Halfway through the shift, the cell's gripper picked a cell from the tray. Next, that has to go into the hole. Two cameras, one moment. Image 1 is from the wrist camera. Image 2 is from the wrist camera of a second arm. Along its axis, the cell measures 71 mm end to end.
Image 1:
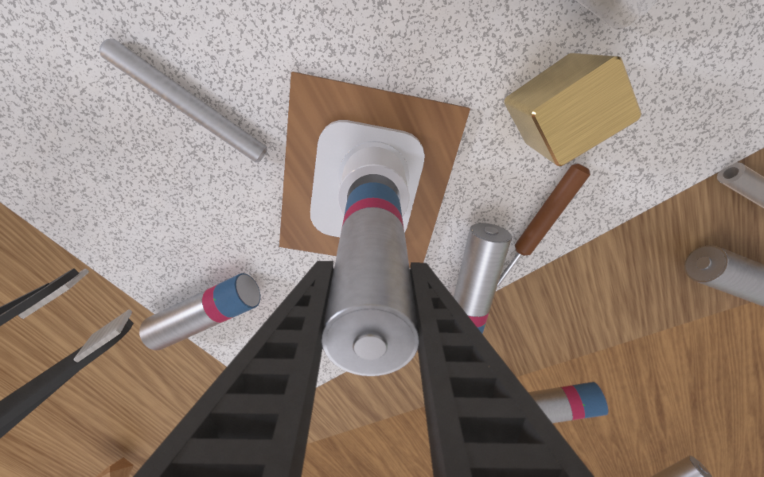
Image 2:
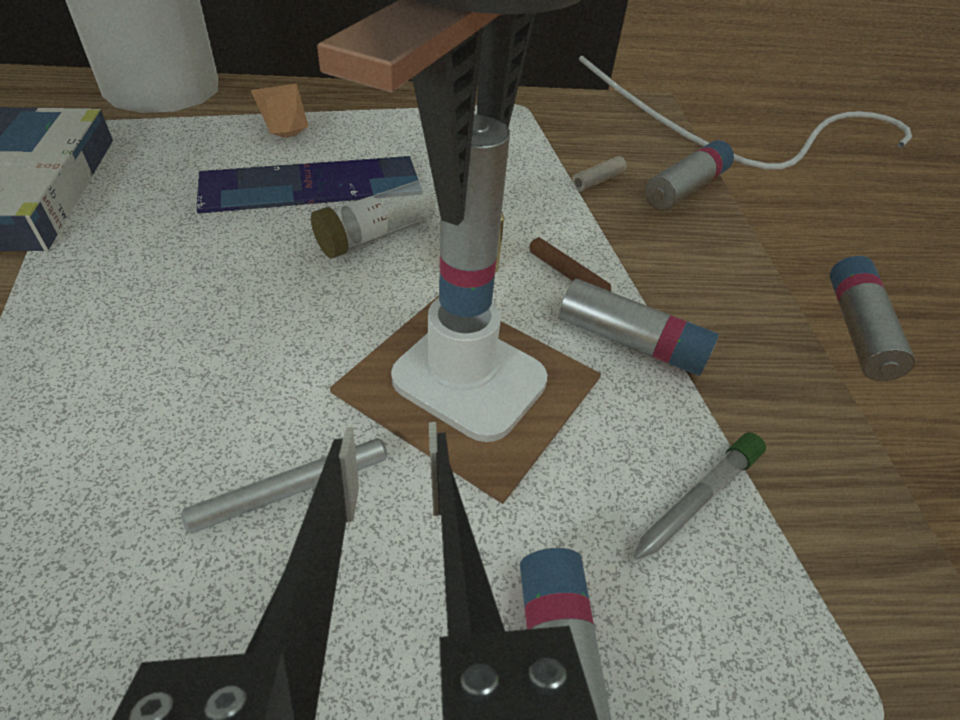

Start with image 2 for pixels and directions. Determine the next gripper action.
It's lined up and straight, so guide it straight in.
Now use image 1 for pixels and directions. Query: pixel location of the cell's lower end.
[373, 207]
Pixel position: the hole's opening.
[373, 199]
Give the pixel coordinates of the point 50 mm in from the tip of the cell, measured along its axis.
[371, 286]
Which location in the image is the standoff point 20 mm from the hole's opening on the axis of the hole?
[373, 221]
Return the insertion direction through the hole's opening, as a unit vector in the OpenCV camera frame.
[0.00, -0.48, 0.88]
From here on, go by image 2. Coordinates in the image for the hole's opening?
[464, 314]
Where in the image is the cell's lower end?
[465, 299]
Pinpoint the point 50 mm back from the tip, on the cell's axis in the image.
[472, 186]
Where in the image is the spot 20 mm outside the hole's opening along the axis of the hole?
[467, 275]
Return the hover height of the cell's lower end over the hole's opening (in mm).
8.1 mm
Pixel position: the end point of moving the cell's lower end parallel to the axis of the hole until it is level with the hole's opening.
[464, 314]
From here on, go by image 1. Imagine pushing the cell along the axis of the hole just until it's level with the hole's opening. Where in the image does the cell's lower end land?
[373, 199]
